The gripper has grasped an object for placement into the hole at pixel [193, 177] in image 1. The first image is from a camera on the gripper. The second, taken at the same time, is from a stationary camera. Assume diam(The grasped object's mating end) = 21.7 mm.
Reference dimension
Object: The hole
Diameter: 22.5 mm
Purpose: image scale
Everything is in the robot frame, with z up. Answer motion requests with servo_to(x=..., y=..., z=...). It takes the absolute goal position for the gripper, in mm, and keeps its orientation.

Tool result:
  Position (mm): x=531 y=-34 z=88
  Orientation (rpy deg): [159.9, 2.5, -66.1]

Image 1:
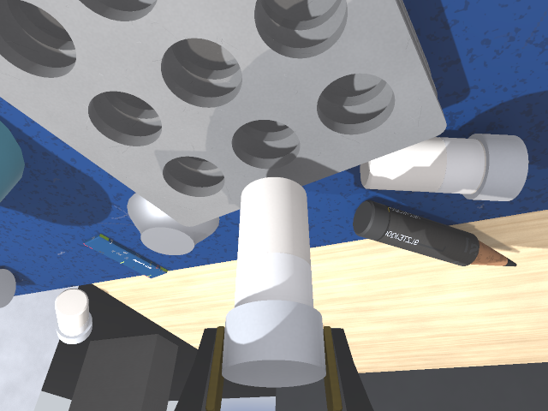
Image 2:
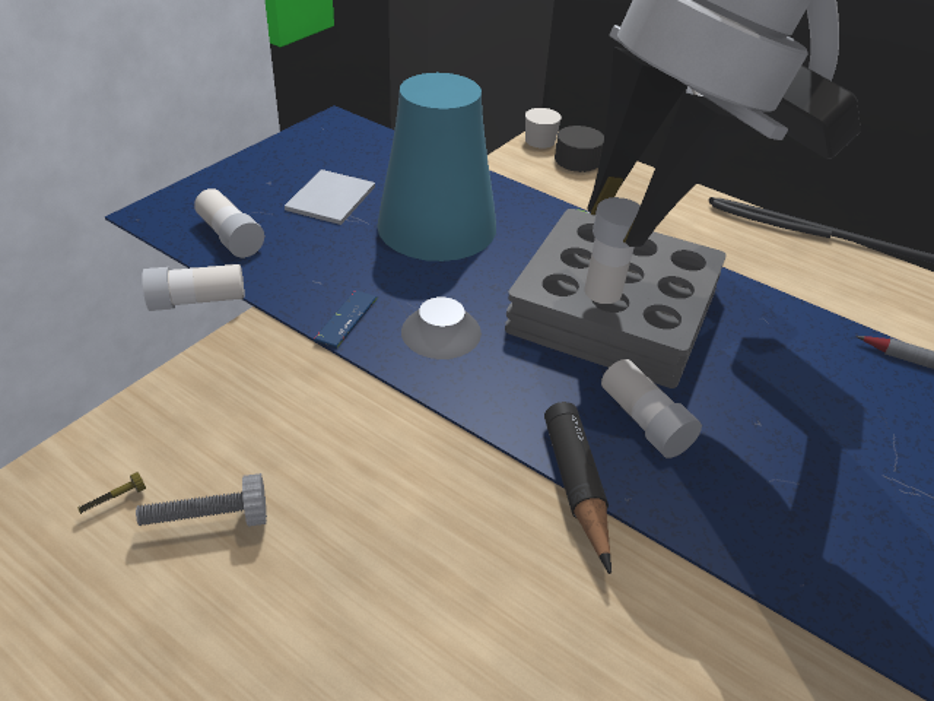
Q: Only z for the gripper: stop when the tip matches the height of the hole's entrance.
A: servo_to(x=531, y=-34, z=76)
